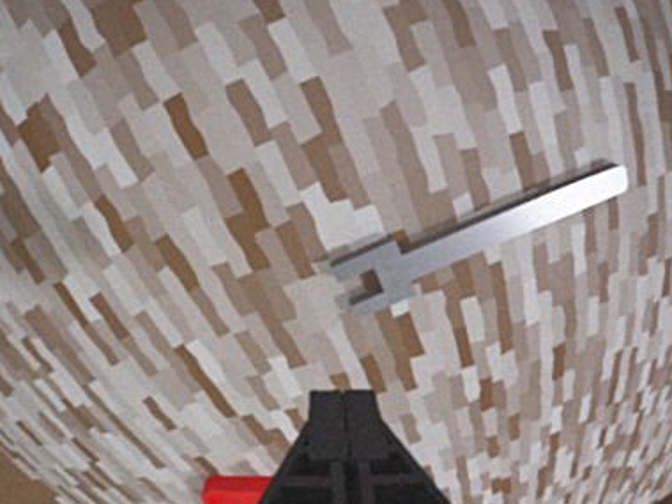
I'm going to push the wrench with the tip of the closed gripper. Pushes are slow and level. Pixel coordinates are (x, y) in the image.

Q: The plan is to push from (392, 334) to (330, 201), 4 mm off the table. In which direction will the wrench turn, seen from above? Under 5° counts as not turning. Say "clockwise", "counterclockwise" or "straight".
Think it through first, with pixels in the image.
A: In the image, it goes mostly up.
The center of mass is at (485, 230).
The push's line passes left of the center of mass.
Pushing up, left of the center of mass, turns it clockwise.
Answer: clockwise
